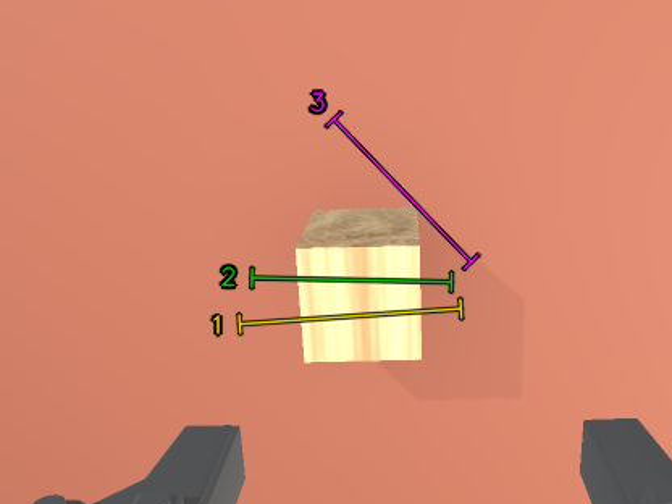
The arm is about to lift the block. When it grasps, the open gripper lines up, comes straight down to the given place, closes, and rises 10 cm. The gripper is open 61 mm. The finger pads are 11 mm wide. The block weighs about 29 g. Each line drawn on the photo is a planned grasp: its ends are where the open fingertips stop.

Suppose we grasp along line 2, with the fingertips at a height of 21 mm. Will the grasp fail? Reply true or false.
false
